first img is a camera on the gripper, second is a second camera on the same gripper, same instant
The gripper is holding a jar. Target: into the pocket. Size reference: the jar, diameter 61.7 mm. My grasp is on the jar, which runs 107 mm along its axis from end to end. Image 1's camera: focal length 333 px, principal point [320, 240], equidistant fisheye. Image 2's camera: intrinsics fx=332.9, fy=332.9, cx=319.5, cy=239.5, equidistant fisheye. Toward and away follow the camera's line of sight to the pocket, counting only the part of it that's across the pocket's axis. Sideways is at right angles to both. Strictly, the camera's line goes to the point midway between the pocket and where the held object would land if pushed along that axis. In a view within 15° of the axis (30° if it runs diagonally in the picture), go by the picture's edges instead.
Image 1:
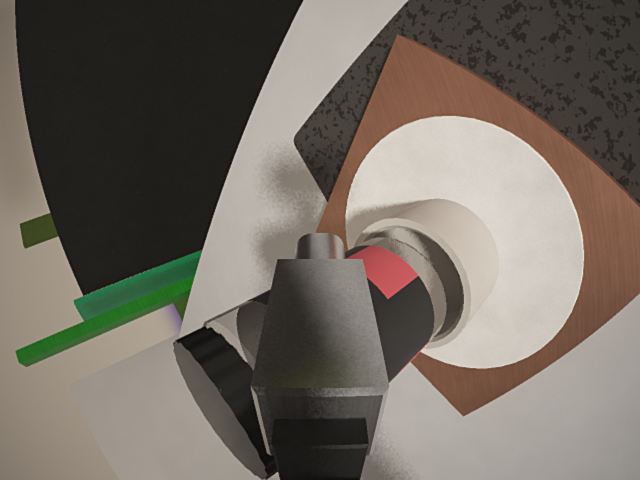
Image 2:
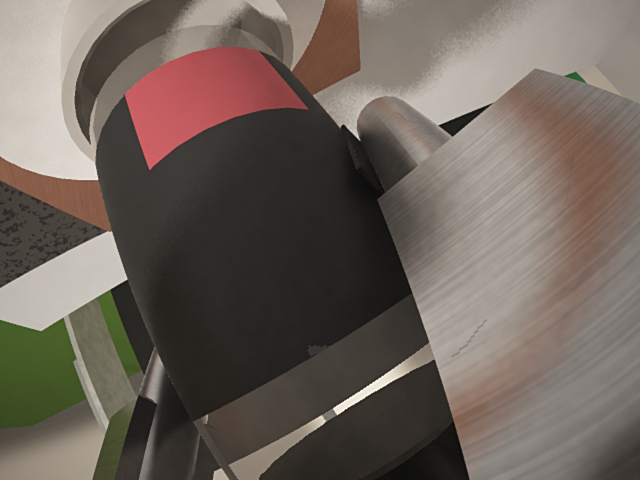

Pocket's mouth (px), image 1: [404, 287]
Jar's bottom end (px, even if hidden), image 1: [395, 292]
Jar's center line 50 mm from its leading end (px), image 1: [329, 340]
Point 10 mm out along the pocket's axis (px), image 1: [394, 295]
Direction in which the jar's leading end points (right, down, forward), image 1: [0.71, -0.31, 0.63]
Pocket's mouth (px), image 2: [185, 89]
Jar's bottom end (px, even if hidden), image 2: [189, 114]
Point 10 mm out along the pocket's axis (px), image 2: [194, 107]
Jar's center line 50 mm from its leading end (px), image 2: [263, 250]
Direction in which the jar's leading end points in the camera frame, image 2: [-0.52, -0.80, 0.28]
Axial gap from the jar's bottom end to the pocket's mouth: 10.4 mm
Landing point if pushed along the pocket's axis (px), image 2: [179, 95]
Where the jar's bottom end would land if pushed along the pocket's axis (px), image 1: [405, 284]
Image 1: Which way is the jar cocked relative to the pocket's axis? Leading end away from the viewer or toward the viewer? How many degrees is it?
0 degrees
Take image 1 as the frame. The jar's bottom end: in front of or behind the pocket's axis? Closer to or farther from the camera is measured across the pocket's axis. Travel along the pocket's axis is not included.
In front
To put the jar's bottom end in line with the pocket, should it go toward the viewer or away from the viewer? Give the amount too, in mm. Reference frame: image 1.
Away, 2.3 mm
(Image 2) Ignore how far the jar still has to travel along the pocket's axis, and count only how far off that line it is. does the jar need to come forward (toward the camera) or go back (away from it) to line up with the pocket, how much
forward, 1.1 mm
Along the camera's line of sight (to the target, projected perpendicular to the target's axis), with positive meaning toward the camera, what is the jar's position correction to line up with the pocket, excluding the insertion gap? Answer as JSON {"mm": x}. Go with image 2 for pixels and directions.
{"mm": 1.1}
